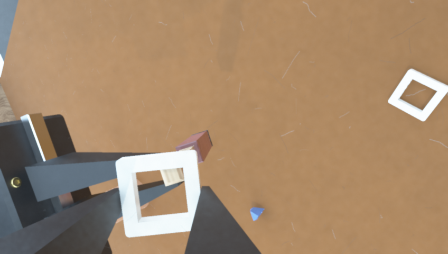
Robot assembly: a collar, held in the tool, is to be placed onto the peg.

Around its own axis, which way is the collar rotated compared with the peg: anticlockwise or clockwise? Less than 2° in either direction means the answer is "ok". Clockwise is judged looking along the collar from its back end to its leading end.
Clockwise
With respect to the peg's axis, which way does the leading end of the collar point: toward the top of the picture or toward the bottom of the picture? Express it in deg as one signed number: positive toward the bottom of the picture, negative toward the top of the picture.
-1
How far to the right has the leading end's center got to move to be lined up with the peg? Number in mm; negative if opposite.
-0.6
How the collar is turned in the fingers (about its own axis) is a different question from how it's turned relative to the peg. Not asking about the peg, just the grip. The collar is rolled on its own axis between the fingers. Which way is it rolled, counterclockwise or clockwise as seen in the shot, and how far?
Counterclockwise, 5°
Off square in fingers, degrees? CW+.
-5°
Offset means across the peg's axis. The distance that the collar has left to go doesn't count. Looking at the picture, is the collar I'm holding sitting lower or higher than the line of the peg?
lower
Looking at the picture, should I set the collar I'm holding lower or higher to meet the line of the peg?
higher
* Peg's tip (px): (171, 174)
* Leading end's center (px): (163, 191)
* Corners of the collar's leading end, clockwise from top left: (119, 157), (196, 149), (205, 223), (130, 231)
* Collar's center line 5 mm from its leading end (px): (160, 195)
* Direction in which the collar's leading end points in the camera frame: [-0.01, -0.10, 1.00]
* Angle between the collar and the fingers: 7°
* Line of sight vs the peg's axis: 18°
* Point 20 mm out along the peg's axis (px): (159, 187)
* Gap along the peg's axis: 17.7 mm
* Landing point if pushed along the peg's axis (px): (172, 179)
